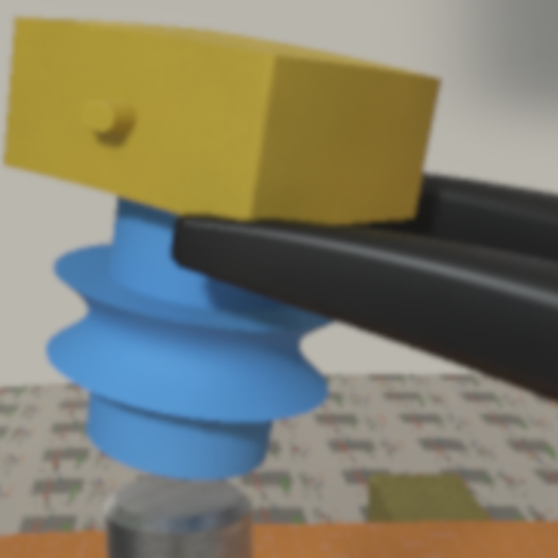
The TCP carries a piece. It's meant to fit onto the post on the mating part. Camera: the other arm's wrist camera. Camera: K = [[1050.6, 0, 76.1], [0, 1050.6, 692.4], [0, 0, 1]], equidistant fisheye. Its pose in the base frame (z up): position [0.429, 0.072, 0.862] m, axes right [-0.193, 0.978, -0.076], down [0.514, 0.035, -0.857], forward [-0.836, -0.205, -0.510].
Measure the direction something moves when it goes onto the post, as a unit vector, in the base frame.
[0.00, 0.00, -1.00]
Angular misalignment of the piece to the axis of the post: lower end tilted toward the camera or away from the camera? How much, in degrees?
away, 7 degrees
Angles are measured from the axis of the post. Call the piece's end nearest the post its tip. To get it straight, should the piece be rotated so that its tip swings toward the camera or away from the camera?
Toward the camera
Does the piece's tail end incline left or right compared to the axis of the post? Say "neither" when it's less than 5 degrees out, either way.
right
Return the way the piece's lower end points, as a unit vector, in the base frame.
[-0.10, -0.19, -0.98]
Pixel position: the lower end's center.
(176, 439)
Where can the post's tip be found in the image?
(177, 494)
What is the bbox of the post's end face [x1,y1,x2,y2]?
[114, 473, 240, 517]
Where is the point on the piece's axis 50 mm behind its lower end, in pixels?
(219, 147)
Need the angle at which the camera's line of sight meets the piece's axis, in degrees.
66 degrees
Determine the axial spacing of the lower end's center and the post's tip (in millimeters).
9.3 mm
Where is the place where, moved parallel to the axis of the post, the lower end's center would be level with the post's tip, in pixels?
(178, 490)
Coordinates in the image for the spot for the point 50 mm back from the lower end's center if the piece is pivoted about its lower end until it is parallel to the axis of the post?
(160, 141)
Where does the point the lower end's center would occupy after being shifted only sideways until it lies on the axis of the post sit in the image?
(175, 442)
